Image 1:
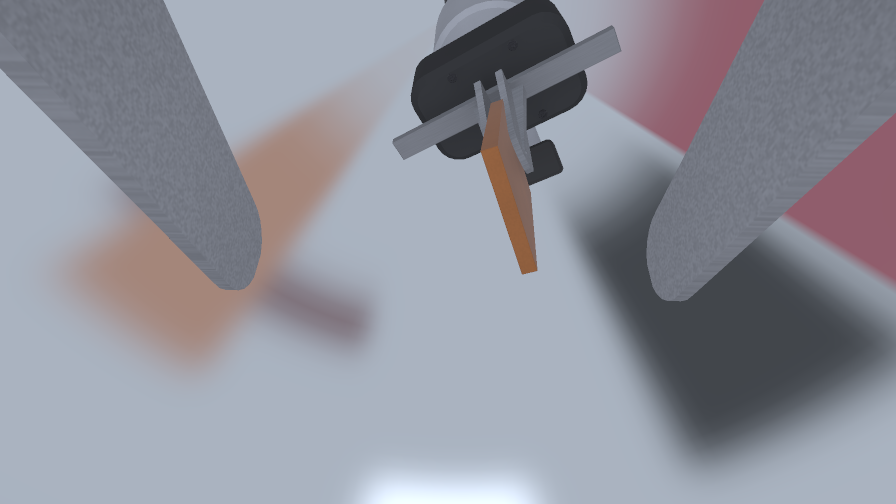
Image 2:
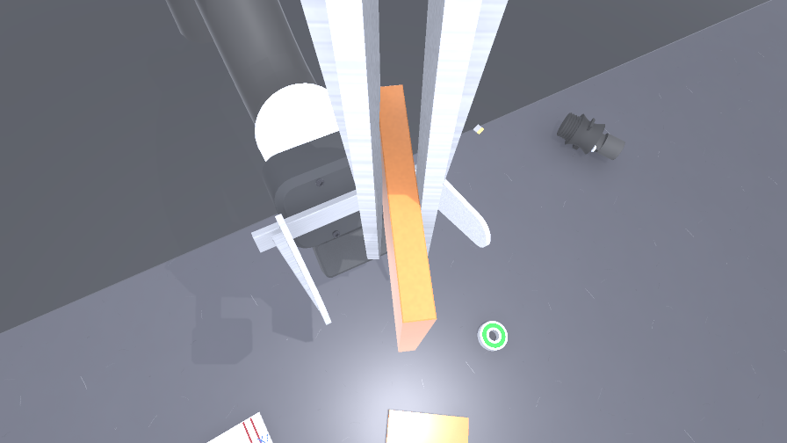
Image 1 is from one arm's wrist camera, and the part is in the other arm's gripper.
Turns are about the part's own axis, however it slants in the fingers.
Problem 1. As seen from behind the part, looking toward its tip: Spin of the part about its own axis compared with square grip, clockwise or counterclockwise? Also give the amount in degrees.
counterclockwise, 7.9°
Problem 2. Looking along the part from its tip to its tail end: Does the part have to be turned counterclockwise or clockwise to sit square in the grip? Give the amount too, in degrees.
counterclockwise, 7.9°
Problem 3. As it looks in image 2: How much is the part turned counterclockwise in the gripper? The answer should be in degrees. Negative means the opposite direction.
+7.9
